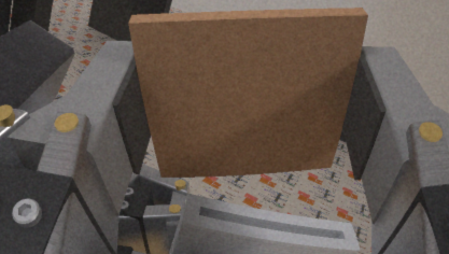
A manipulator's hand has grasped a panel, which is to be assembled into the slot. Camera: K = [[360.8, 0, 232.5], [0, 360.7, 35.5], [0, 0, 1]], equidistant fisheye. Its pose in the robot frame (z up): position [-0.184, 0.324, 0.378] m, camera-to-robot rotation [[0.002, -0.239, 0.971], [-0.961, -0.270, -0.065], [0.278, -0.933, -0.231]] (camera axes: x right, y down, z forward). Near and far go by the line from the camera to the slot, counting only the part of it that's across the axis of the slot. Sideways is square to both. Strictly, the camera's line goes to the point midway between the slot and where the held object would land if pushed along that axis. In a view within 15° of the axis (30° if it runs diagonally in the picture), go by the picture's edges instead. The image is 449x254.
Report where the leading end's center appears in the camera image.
(247, 170)
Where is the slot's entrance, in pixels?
(275, 225)
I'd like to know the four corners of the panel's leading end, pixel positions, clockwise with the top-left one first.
(162, 169), (328, 159), (331, 167), (161, 178)
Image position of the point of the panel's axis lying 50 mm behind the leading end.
(251, 24)
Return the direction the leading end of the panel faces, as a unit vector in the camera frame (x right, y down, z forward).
[0.01, 0.85, 0.52]
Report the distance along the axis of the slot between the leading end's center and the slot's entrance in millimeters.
20 mm
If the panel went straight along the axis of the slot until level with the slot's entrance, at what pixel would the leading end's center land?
(229, 214)
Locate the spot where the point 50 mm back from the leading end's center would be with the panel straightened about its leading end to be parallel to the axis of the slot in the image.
(306, 13)
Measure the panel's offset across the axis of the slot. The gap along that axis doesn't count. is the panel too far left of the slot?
yes
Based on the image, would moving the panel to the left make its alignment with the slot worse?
Yes
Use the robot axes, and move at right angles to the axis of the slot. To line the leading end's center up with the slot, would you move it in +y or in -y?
-y
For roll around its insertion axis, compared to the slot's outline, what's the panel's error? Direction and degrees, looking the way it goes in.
Counterclockwise 6.5°
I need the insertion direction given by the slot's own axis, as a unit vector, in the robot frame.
[0.06, 0.00, -1.00]
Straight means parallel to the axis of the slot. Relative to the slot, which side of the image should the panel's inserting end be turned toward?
Left
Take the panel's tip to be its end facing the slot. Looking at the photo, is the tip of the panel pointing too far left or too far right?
It's pointing too far right.
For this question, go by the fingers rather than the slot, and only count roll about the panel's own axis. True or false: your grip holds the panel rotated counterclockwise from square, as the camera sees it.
True
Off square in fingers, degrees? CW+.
-6.5°
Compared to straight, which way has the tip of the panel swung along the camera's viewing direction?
Away from the camera
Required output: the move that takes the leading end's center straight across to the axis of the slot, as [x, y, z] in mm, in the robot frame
[-1.3, -16.2, -0.1]
